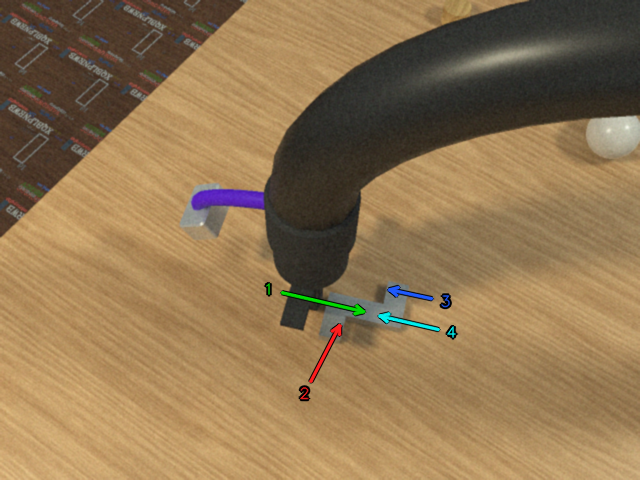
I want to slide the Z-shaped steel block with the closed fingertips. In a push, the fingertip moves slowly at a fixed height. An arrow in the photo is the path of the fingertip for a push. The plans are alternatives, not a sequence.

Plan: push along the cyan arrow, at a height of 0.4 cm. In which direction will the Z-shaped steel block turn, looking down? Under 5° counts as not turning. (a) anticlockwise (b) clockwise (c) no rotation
c

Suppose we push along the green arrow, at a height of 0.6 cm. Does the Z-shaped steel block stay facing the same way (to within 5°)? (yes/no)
yes

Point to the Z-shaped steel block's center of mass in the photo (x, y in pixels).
[364, 312]
